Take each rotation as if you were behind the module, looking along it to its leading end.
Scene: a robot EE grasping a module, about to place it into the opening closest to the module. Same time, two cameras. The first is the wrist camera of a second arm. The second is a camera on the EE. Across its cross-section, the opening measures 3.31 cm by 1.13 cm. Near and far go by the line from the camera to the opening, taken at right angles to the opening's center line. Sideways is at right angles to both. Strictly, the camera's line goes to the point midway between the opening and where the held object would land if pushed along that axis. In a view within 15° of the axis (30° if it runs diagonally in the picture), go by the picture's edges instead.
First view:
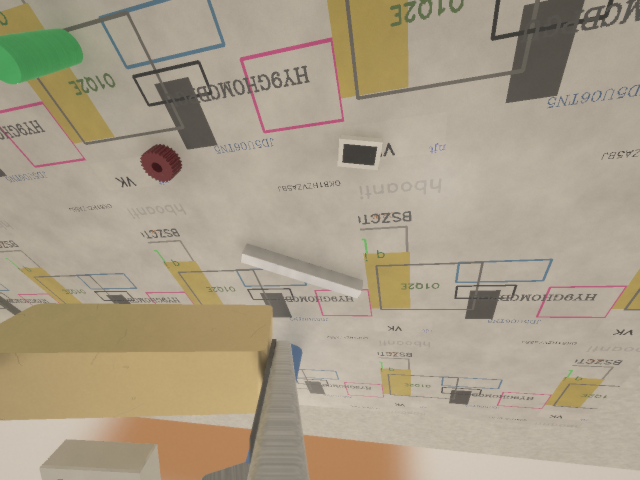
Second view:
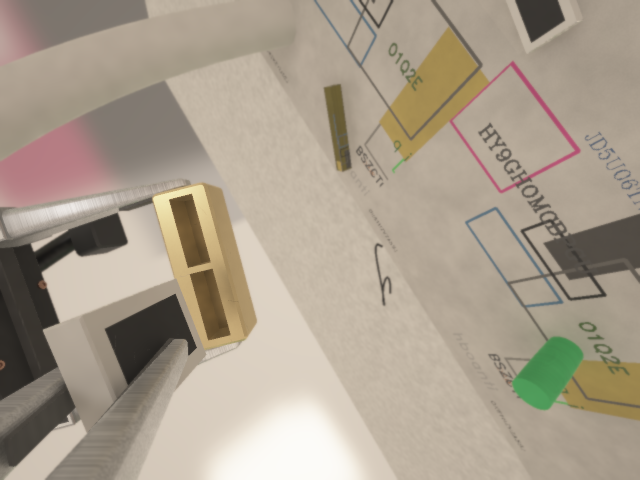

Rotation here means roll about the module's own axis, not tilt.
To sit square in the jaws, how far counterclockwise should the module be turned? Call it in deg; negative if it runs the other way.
-21
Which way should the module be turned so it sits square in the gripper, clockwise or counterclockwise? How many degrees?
21 degrees clockwise
